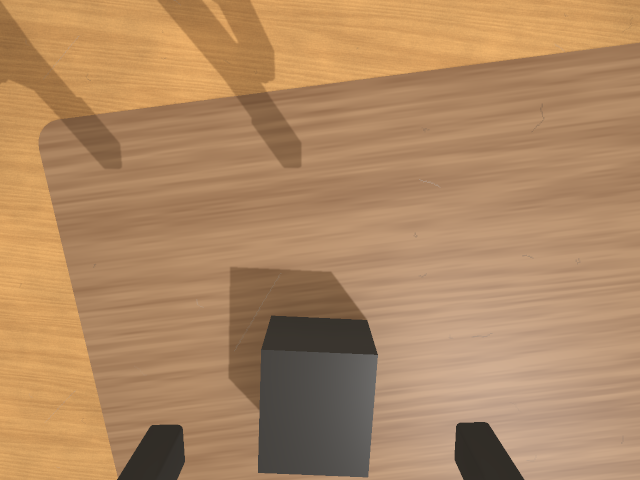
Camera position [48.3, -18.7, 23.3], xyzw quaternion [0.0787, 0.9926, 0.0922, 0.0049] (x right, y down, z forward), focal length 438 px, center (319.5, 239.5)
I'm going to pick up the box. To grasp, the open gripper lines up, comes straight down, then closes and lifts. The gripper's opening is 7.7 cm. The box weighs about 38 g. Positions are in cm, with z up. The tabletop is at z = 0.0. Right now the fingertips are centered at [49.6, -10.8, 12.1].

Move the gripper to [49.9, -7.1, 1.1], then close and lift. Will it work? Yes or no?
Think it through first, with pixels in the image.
Open fingertips: [252, 376] and [393, 375]
Their height above the table: 1.1 cm
Way in: clear.
The fingers overlap it by 3.3 cm from their tips.
Width at the pads: 5.3 cm
Once gripped, the pads press on it head-on.
Weight: about 38 g
Center of mass: [316, 391], 0.3 cm horizontally from the middle of where it's gripped
The pads can hold that.
Answer: Yes
